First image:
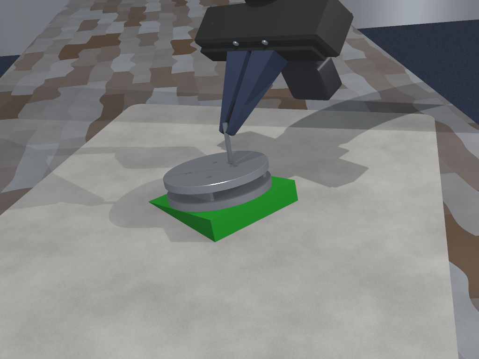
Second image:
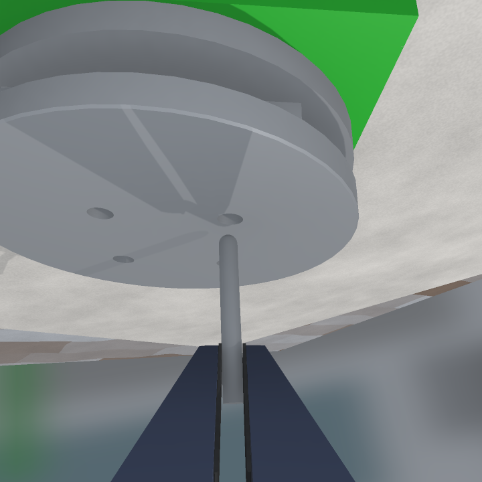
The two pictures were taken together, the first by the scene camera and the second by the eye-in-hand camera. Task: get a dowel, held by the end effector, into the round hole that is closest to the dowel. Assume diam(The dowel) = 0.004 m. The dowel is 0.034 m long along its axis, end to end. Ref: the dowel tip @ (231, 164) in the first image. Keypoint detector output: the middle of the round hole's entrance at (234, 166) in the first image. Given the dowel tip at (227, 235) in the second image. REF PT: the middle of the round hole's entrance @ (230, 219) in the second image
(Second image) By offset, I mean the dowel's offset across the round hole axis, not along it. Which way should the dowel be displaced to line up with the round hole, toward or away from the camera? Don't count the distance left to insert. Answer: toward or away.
toward
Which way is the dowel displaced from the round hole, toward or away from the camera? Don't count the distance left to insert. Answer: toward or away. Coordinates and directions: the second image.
away
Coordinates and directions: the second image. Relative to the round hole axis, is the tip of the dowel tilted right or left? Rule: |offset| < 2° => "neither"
left
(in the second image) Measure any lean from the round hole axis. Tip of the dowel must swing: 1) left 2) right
2
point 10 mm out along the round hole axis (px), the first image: (232, 154)
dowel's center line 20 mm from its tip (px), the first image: (227, 140)
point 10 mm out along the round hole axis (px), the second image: (228, 263)
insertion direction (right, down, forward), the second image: [0.02, -0.92, 0.39]
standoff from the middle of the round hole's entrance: 3 mm
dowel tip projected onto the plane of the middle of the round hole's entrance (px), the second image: (228, 224)
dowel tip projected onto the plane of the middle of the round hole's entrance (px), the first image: (231, 167)
